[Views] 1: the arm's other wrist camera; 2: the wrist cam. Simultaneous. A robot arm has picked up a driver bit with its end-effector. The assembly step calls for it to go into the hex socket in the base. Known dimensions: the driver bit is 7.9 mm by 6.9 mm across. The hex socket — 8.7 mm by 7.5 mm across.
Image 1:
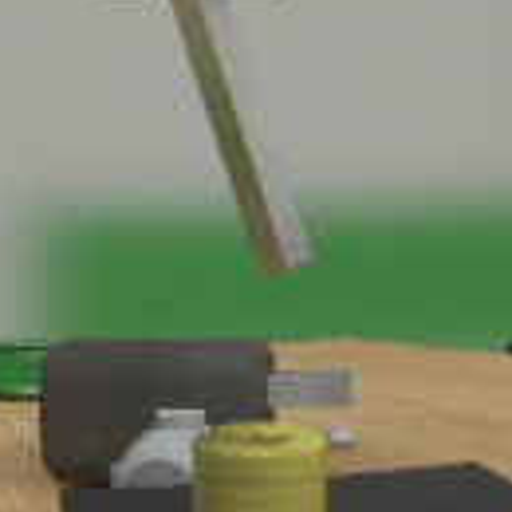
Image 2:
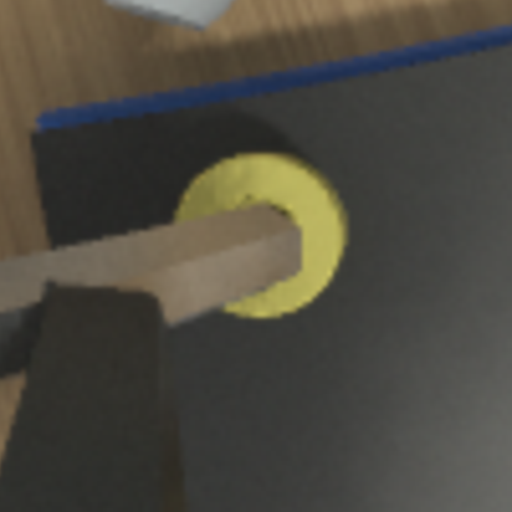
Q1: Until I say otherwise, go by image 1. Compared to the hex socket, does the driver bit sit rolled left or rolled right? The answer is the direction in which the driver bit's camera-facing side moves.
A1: left
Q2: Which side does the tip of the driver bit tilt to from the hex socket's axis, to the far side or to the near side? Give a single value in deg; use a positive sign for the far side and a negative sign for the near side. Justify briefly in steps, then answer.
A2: If it were straight, the driver bit would be seen about 86° from end-on
It's seen about 81° from end-on
Its back end leans 86 - 81 = 5° to the near side, so its tip points to the far side
Final answer: 5
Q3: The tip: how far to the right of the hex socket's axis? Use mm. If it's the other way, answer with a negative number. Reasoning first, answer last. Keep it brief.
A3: Tip at (286, 267), hex socket at (259, 436)
Gap along the axis ≈ 21.9 mm
Pushed straight in, it lands at (286, 434)
Its miss has a component of 27.0 px right
Scale that way ≈ 7.82 px/mm
Offset = 27.0 / 7.82 = 3.5 mm
Final answer: 3.5
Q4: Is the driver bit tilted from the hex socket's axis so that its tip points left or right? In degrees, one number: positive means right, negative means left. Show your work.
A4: Tip at (286, 267)
30 mm back along its center line: (212, 42)
If it were straight, that would be at (285, 32)
The difference has a component of 73.2 px left
At about 7.83 px/mm, that's 73.2 / 7.83 = 9.3 mm
Its back end leans asin(9.3 / 30) = 18° that way, so its tip points right
Final answer: 18
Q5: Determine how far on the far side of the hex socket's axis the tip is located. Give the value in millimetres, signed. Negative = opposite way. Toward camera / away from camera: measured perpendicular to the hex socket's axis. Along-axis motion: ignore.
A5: 1.3
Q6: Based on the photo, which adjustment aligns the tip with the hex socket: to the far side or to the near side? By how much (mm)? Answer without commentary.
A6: 1.3 mm to the near side
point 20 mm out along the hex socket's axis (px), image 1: (259, 283)
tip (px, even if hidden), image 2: (266, 246)
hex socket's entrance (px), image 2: (256, 236)
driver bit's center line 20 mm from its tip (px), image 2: (148, 282)
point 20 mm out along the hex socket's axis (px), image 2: (228, 255)
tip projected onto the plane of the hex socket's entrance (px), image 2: (291, 226)
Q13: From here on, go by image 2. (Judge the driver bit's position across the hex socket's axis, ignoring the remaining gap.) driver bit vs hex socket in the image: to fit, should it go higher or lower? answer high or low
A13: low
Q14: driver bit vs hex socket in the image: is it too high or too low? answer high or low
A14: high
